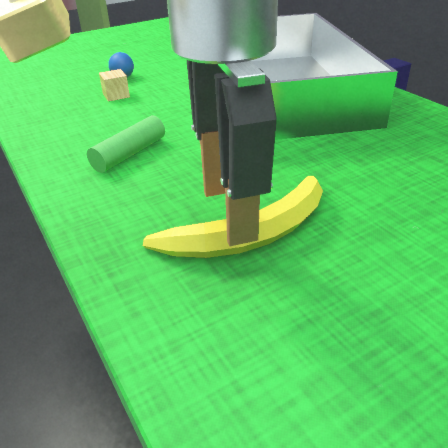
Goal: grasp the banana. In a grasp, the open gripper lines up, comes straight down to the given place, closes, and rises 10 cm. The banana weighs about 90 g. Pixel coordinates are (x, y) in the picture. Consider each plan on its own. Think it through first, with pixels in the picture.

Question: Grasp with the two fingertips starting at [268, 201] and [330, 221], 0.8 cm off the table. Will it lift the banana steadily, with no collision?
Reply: Way in: clear.
The fingers overlap it by 1.8 cm from their tips.
Width at the pads: 3.1 cm
Once gripped, the pads press on it head-on.
Weight: about 90 g
Center of mass: [256, 221], 4.6 cm horizontally from the middle of where it's gripped
The pads can hold that.
Answer: Yes.

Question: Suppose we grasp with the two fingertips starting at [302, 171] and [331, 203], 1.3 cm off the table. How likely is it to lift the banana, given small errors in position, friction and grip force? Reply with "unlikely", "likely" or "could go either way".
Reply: Way in: clear.
The fingers overlap it by 1.0 cm from their tips.
They meet a corner or a slope.
That's too steep for friction to hold.
Answer: unlikely

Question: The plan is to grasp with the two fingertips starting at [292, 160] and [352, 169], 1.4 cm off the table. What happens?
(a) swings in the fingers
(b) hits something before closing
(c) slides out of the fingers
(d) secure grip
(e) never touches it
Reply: Way in: clear.
Between the pads: nothing. They close 1.6 cm to the side of it.
Answer: e

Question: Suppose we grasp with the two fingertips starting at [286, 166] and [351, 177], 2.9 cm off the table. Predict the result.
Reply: Way in: clear.
Between the pads: nothing. They close 0.6 cm short of it.
Answer: The fingers miss it, and close on air.

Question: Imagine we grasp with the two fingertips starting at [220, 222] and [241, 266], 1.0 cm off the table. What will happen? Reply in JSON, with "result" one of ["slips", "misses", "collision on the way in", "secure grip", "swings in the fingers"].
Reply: Way in: clear.
The fingers overlap it by 1.7 cm from their tips.
Width at the pads: 3.0 cm
Once gripped, the pads press on it head-on.
Weight: about 90 g
Center of mass: [256, 221], 3.1 cm horizontally from the middle of where it's gripped
The pads can hold that.
Answer: {"result": "secure grip"}
